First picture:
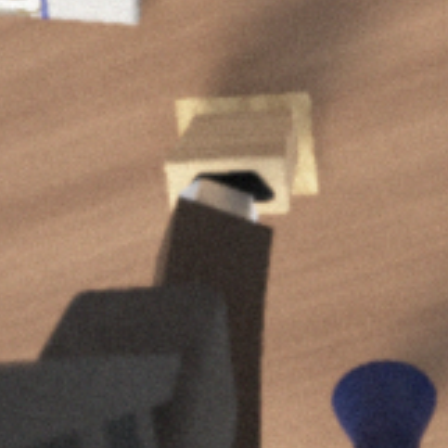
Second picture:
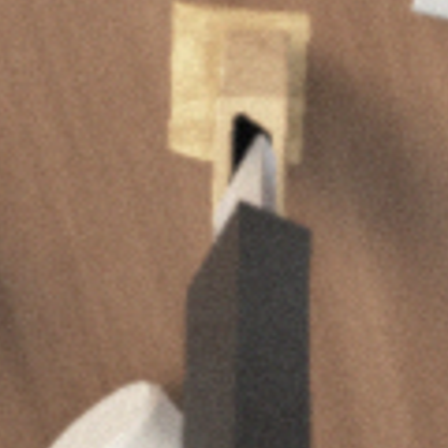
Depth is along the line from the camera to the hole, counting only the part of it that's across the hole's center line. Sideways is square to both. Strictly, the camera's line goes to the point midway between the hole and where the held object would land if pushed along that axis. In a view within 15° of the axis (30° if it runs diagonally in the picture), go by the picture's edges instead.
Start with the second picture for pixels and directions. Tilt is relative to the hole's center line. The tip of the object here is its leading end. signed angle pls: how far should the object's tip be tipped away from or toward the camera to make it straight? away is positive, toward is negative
+4°
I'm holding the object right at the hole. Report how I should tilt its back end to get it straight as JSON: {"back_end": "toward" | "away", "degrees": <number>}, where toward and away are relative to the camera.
{"back_end": "toward", "degrees": 4}
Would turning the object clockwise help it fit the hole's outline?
No.
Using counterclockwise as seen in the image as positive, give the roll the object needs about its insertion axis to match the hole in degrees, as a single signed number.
25
